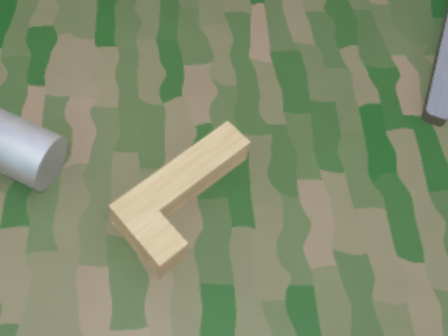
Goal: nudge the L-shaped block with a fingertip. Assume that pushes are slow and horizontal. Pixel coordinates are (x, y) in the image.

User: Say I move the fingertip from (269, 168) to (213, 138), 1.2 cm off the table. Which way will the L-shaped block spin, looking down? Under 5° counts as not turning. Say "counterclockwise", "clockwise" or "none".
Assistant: counterclockwise
